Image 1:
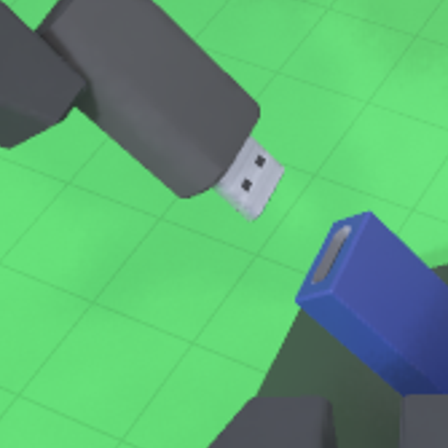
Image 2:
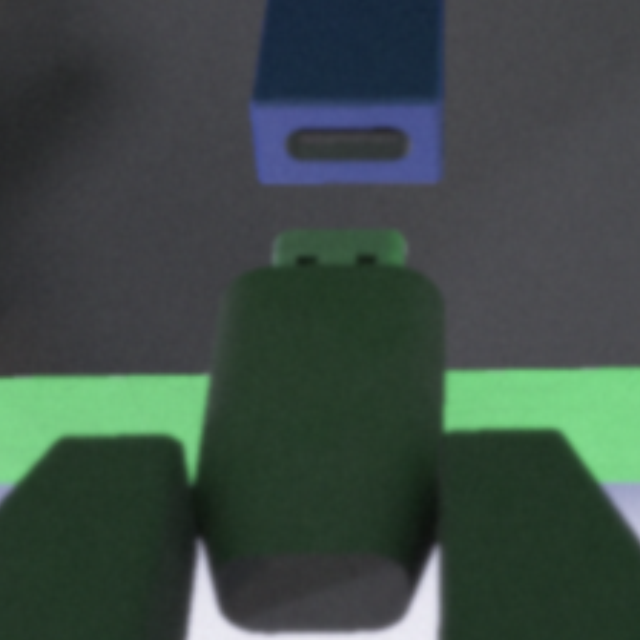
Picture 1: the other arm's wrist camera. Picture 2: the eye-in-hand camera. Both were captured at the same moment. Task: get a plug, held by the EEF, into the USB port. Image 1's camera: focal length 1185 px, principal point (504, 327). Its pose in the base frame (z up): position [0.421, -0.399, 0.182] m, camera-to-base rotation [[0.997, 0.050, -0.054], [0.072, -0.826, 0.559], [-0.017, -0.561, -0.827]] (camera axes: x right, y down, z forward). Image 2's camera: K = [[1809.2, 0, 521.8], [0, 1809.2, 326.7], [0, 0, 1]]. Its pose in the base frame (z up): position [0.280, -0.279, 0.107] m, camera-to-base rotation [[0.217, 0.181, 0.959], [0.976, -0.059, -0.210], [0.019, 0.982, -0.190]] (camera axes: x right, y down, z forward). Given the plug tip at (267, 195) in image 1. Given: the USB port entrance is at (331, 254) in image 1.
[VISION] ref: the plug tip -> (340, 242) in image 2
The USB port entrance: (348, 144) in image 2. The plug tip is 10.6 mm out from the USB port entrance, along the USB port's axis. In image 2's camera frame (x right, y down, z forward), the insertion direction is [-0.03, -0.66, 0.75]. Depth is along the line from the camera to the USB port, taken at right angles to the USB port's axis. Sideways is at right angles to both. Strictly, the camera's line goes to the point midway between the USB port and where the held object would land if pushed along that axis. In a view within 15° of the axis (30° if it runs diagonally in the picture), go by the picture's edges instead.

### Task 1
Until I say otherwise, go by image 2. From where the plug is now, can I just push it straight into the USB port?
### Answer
Yes. It's lined up and straight, so slide it straight in.
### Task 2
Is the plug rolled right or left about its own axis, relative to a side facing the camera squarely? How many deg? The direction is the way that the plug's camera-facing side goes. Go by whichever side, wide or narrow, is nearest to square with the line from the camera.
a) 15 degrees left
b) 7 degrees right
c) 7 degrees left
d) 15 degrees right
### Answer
c
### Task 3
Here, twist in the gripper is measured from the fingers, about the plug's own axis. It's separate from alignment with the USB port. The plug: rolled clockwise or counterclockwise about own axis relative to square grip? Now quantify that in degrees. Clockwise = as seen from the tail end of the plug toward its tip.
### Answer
0 degrees
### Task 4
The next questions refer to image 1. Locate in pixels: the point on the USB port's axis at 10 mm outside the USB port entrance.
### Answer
(271, 198)
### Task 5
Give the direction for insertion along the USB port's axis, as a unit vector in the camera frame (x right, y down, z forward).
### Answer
[0.60, 0.59, 0.54]
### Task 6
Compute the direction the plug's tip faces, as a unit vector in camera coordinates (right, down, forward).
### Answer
[0.60, 0.59, 0.54]
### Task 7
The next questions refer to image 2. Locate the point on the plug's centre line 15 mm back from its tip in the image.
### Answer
(327, 406)
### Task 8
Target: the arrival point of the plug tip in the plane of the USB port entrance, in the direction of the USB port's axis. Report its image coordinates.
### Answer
(348, 144)
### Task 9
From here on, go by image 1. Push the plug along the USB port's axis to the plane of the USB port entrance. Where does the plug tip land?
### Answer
(331, 254)
